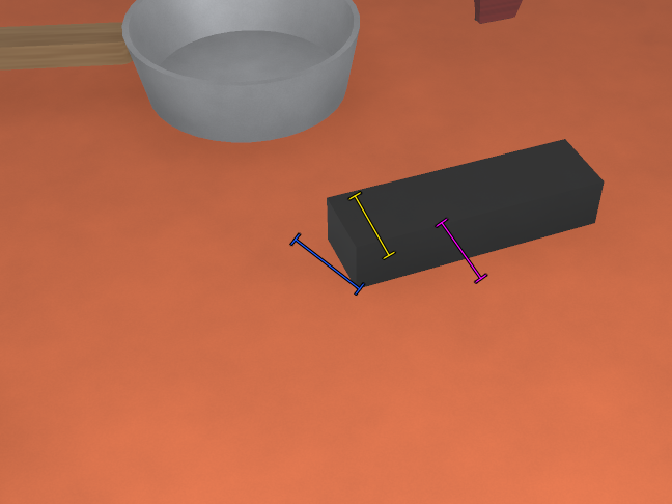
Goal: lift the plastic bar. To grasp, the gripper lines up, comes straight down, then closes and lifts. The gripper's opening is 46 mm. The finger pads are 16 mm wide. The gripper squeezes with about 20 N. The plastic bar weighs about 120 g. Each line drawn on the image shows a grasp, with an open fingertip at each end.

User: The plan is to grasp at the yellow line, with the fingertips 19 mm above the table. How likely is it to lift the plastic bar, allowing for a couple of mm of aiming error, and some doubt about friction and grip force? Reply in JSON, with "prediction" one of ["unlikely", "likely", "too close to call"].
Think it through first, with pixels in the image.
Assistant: Open fingertips: (354, 195) and (389, 255)
Way in: clear.
The fingers overlap it by 7 mm from their tips.
Width at the pads: 37 mm
Once gripped, the pads press on it head-on.
Weight: about 120 g
Center of mass: (465, 210), 50 mm horizontally from the middle of where it's gripped
The pads can hold that.
Answer: {"prediction": "likely"}
